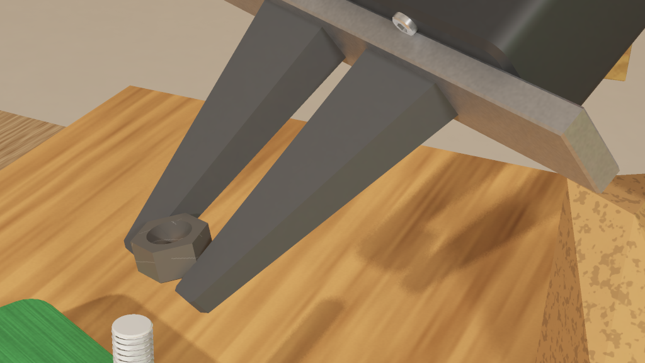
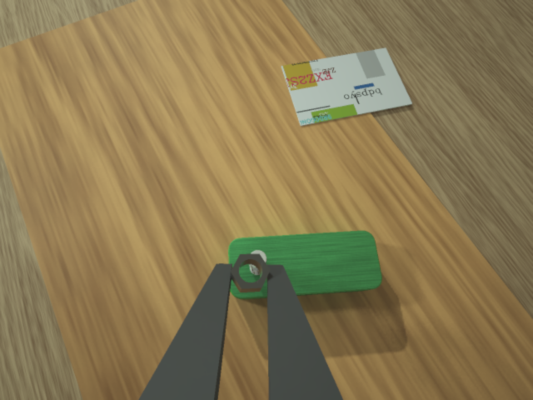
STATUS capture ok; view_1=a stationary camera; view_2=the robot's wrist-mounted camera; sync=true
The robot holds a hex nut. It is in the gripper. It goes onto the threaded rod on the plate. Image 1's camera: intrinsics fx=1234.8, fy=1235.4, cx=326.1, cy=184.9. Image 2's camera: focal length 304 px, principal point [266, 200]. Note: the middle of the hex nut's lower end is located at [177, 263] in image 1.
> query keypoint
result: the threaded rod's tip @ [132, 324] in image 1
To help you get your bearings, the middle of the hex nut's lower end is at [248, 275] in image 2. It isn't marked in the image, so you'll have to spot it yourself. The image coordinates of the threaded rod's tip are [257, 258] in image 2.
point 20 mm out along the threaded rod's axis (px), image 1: [128, 233]
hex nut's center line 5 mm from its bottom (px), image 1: [171, 240]
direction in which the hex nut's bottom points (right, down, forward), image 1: [0.16, 0.88, 0.45]
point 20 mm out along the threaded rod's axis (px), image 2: [258, 250]
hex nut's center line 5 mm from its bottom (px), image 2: [250, 271]
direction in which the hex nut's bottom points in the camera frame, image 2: [-0.15, 0.47, 0.87]
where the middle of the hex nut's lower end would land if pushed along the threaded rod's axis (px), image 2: [249, 278]
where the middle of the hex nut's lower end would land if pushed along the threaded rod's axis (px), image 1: [178, 319]

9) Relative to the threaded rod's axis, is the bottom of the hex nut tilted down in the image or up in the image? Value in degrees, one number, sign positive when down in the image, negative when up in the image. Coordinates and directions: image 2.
9

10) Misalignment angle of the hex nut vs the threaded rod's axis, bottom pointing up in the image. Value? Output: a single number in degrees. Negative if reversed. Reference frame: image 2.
-9

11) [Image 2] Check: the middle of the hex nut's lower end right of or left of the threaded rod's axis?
left

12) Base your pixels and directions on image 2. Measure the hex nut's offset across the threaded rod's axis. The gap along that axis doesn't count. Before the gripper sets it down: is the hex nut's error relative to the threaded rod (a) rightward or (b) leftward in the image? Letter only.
b

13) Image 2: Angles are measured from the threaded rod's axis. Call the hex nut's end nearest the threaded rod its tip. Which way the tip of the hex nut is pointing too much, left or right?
It points too much to the left.

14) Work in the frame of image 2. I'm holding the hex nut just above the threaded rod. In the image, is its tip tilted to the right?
No

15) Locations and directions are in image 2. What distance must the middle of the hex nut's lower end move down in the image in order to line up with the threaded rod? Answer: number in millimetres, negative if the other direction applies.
-8.2
